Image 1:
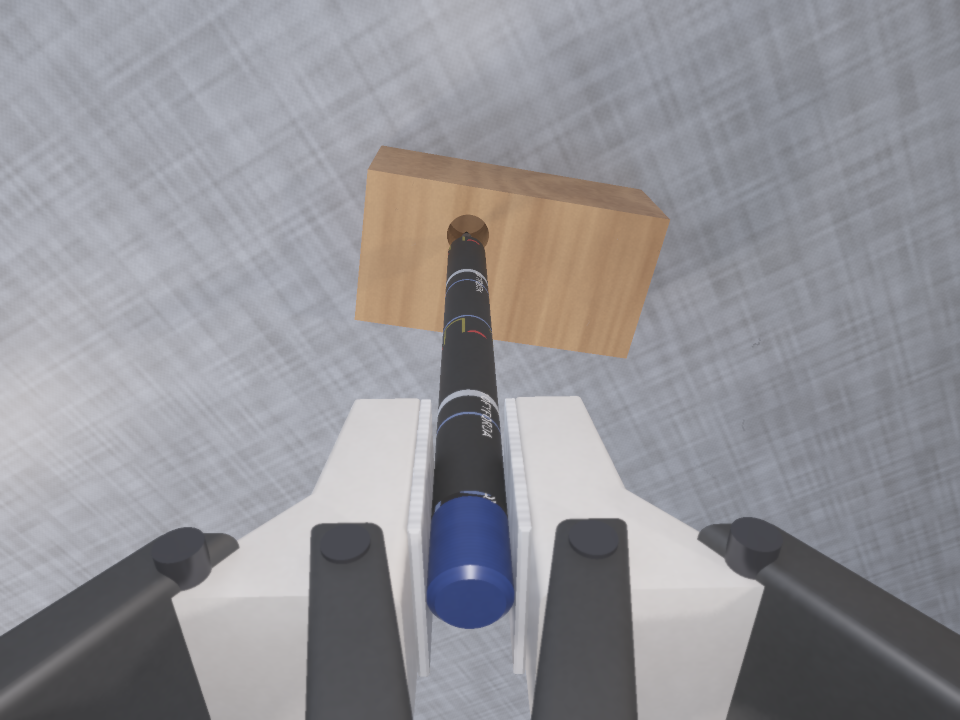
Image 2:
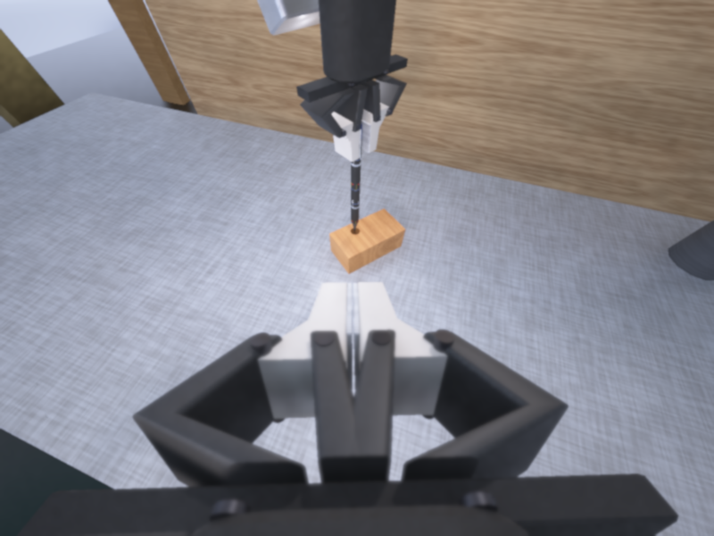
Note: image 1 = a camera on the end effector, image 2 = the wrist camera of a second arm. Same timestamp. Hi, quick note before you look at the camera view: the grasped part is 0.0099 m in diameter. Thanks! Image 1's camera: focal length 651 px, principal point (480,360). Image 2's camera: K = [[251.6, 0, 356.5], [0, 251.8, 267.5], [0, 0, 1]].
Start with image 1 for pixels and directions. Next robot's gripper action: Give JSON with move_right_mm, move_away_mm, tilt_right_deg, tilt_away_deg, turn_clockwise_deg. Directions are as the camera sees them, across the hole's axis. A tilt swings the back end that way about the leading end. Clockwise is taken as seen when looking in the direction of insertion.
{"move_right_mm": 0.4, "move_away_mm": 0.6, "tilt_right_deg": 0, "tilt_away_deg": 0, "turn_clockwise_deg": 0}
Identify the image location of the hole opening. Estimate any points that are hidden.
(467,235)
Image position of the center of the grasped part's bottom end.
(466,233)
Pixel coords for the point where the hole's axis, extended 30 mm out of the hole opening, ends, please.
(468,272)
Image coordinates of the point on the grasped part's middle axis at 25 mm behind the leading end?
(466,263)
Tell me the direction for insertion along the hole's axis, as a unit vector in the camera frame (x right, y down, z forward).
[-0.02, -0.48, 0.88]
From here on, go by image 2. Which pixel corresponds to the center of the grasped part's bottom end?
(354,230)
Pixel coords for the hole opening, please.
(355,231)
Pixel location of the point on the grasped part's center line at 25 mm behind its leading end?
(354,216)
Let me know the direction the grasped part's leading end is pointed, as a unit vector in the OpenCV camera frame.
[-0.02, 0.56, 0.83]
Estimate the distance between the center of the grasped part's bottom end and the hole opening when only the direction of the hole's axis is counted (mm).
0.2
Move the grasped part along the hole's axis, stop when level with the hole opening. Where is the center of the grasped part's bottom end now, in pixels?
(354,231)
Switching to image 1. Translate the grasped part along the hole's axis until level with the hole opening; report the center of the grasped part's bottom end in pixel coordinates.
(466,233)
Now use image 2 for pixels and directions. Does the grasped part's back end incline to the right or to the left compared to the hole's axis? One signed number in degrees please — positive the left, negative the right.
0
